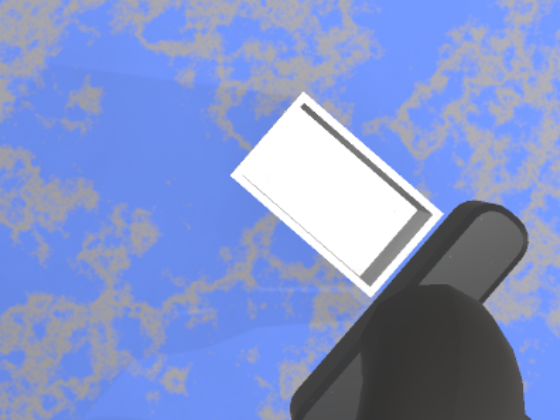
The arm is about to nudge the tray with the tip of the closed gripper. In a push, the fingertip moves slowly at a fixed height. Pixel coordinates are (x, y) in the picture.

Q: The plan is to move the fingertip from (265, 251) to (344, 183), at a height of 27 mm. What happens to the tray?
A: It slides along with almost no turn.
